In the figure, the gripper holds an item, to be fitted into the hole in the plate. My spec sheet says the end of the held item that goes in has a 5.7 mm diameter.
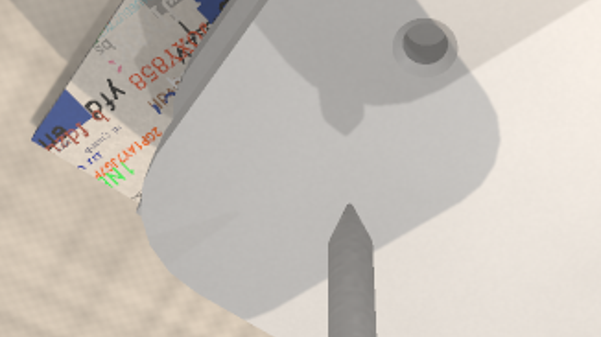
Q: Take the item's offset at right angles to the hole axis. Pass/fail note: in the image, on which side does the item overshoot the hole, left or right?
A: Left

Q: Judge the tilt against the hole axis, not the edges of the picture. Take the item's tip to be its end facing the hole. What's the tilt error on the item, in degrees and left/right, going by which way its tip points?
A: 5° left

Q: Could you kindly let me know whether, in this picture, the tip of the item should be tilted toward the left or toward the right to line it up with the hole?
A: The tip should be tilted toward the right.

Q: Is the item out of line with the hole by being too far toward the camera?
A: No

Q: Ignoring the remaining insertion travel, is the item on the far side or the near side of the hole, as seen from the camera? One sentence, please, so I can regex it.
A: It is on the far side.

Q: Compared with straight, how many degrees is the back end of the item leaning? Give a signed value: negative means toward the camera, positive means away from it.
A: +5°
